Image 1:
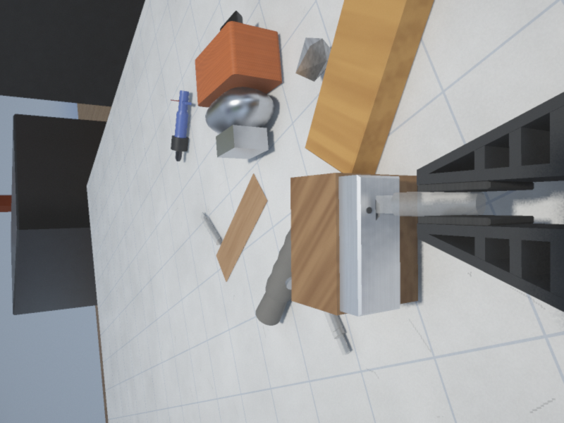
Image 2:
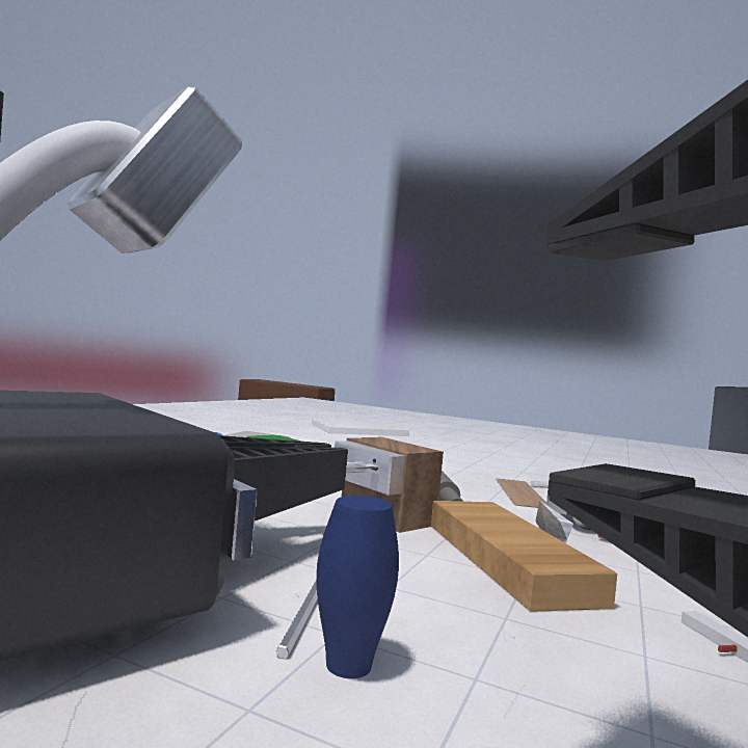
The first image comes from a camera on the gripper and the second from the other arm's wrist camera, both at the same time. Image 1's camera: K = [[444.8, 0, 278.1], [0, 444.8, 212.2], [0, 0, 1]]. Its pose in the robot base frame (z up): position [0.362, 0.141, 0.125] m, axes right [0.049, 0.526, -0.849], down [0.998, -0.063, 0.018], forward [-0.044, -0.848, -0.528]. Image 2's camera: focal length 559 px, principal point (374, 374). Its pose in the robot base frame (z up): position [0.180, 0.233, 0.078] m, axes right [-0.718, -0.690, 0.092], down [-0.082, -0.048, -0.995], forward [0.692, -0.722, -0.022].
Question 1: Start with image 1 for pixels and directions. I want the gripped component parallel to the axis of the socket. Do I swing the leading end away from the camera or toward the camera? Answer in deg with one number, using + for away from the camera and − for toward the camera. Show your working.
Leading end at (377, 204)
30 mm back along its center line: (464, 203)
If it were straight, that would be at (466, 203)
The difference has a component of 1.8 px toward the camera
At about 2.6 px/mm, that's 1.8 / 2.6 = 0.7 mm
Its back end leans asin(0.7 / 30) = 1° that way, so its leading end points away from the camera
Answer: -1
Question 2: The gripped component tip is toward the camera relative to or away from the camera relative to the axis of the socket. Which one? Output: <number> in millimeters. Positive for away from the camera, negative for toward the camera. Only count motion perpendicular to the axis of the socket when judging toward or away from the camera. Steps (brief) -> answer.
Image 1: leading end at (377, 204), socket at (377, 210)
Image 2: leading end at (374, 466), socket at (374, 468)
Let g be the gap along the axis, d the offset away from image 1's camera, and s the offset downward in image 1
s ≈ -1.7 mm
In image 1 it looks -0.1 mm out along the axis: 0.7 g + 0.71 d + 0.01 s = -0.1
In image 2 it looks -1.0 mm across the axis (down is positive): 0.97 d - 0.26 s = -1.0
Solving: g = 1.4 mm, d = -1.5 mm
Answer: -1.5
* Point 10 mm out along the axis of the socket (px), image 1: (402, 210)
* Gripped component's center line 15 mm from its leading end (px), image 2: (349, 467)
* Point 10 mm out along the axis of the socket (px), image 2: (357, 469)
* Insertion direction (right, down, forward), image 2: [0.74, 0.05, 0.67]
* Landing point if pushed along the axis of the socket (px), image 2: (376, 466)
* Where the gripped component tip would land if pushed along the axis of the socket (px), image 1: (374, 204)
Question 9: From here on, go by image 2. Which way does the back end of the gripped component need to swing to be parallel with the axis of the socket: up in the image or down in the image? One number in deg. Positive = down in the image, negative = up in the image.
1
